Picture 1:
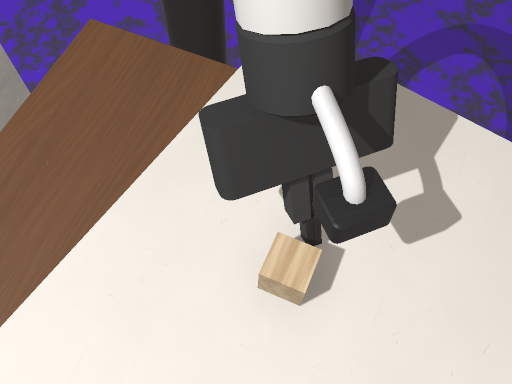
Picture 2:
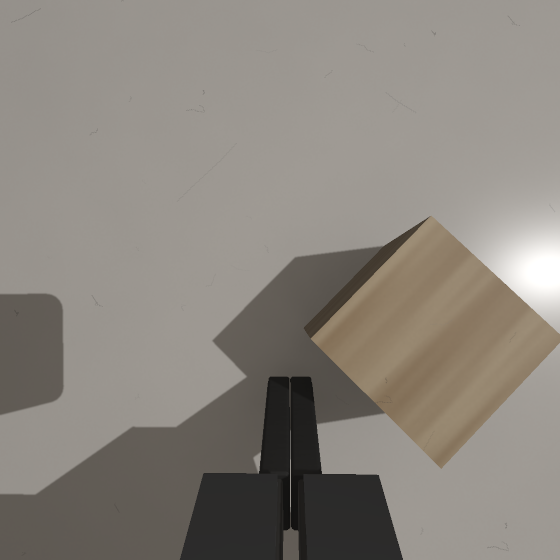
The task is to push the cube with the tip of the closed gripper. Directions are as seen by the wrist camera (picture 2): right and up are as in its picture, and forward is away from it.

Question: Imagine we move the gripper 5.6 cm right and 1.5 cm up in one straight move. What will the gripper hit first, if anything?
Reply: The cube

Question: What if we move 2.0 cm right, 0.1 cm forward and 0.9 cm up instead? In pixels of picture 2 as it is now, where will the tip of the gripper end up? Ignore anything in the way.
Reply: (354, 370)

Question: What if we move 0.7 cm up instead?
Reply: (290, 377)
